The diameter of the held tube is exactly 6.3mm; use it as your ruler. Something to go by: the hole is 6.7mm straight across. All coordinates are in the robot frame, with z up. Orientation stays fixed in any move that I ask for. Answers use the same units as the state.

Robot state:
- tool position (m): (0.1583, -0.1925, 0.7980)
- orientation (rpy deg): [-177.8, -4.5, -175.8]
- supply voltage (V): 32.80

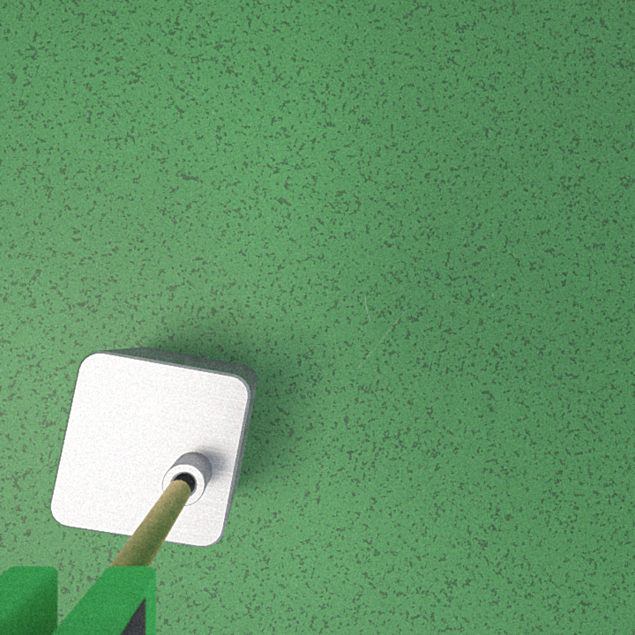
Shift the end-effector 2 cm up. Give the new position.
(0.1583, -0.1925, 0.8180)
